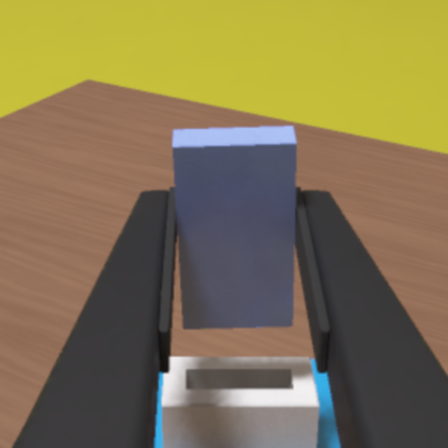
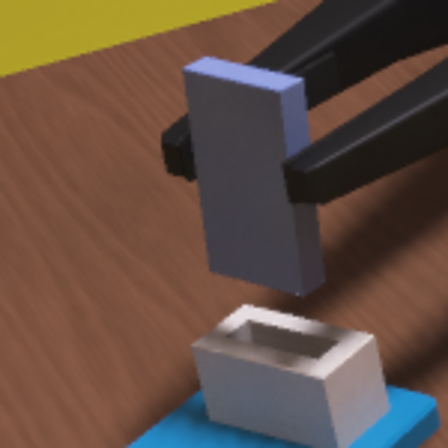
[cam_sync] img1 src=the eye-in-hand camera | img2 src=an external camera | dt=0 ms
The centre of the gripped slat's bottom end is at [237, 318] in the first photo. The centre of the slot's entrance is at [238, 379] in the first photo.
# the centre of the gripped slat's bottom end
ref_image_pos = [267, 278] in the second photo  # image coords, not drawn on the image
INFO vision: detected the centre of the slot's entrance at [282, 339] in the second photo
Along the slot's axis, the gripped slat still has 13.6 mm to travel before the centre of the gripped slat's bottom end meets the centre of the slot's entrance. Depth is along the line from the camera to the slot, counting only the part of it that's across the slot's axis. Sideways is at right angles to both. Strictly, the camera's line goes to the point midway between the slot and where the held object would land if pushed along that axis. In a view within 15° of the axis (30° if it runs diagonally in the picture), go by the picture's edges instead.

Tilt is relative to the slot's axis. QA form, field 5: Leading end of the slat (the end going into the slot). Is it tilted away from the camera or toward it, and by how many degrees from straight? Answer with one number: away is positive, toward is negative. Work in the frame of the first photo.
6°

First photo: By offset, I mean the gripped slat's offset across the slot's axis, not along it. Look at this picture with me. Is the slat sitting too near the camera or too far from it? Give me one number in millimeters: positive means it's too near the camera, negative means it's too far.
-0.8 mm

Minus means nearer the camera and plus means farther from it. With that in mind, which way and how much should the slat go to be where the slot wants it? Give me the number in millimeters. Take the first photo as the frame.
-0.8 mm

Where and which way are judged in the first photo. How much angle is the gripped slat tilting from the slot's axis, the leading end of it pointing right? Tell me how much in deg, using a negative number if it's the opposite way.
2

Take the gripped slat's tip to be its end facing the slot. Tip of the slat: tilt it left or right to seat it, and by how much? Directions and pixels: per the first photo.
Left by 2°

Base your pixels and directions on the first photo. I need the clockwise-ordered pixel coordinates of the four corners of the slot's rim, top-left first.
[185, 368], [291, 368], [294, 389], [185, 389]

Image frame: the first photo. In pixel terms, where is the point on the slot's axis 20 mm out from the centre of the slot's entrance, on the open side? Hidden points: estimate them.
[240, 292]

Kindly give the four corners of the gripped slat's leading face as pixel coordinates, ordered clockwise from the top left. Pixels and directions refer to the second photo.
[209, 272], [232, 258], [325, 283], [303, 297]

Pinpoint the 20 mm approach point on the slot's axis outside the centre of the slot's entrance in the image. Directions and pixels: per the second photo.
[260, 244]

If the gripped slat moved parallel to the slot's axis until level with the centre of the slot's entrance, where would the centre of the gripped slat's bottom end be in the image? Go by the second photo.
[282, 341]

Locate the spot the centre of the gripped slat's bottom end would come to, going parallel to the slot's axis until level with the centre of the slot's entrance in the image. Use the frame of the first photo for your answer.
[236, 376]
